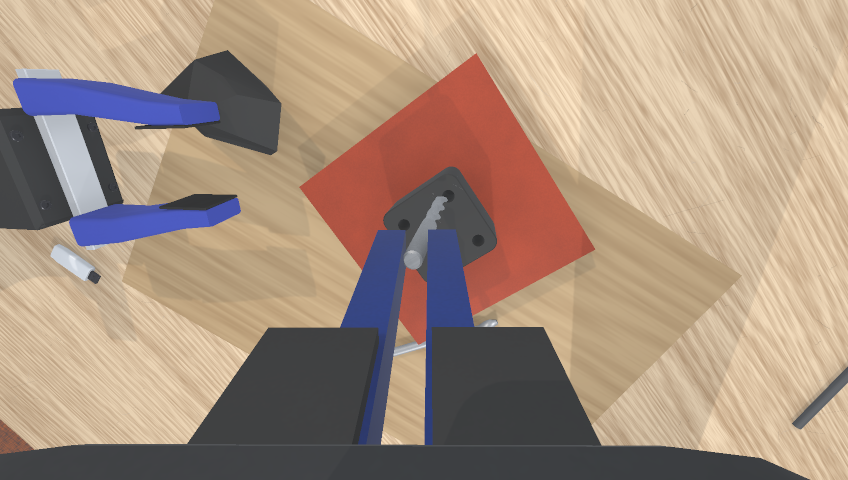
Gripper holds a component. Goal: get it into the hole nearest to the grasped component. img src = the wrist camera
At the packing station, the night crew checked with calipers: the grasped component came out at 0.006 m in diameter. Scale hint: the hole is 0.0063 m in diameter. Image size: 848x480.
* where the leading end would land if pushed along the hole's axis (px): (442, 196)
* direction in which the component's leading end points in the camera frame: [0.15, -0.33, 0.93]

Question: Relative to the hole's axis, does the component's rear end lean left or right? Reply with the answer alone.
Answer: left

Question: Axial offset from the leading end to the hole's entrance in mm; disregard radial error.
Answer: Hard to tell when looking along the axis: probably 0 to 16 mm. A look from the side would help.
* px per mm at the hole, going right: 2.0
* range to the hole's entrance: 19.3 cm
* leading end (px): (441, 199)
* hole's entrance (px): (448, 196)

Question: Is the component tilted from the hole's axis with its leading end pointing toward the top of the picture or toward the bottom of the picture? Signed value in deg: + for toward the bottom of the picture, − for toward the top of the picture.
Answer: -1

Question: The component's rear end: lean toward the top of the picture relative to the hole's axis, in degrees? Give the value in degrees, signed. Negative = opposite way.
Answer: -1

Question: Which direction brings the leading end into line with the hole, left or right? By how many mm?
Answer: right, 3 mm
